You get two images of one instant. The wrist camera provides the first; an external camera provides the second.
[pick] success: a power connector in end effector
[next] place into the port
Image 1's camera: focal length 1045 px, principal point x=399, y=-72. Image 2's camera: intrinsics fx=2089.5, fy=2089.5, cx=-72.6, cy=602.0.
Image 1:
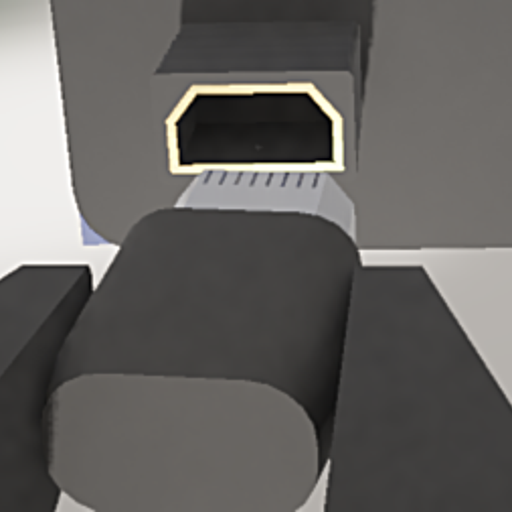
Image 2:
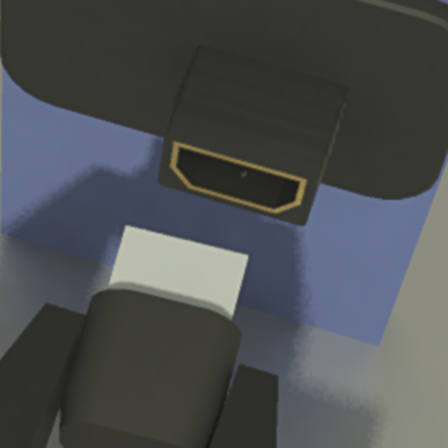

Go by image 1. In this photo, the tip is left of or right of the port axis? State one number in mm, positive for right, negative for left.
4.4
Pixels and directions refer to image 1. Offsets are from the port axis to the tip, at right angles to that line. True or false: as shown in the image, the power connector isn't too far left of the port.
True
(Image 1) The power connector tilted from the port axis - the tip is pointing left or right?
right
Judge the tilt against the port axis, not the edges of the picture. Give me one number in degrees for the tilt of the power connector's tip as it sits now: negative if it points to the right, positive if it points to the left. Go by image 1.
-4°
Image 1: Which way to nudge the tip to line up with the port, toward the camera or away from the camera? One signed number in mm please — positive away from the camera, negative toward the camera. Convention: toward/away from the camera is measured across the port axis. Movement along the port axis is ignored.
-0.4
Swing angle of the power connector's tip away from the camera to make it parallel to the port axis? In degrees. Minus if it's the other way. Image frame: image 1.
1
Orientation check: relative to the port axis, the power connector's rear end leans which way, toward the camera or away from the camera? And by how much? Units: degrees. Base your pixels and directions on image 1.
away, 1°
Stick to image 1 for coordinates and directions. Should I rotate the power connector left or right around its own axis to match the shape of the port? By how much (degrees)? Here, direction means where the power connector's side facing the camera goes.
left, 1°
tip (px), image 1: x=267, y=208
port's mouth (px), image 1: x=254, y=128
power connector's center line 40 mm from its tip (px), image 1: x=178, y=449
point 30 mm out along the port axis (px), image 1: x=217, y=247
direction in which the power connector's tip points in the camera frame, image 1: [0.07, -0.27, 0.96]
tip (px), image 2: x=184, y=255
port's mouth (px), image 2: x=236, y=180
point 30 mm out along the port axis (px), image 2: x=186, y=320
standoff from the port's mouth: 18.7 mm
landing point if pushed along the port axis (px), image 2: x=215, y=169
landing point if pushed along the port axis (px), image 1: x=284, y=139
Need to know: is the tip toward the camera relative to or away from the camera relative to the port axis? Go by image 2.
toward
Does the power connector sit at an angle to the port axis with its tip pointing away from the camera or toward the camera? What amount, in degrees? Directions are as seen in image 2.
away, 1°
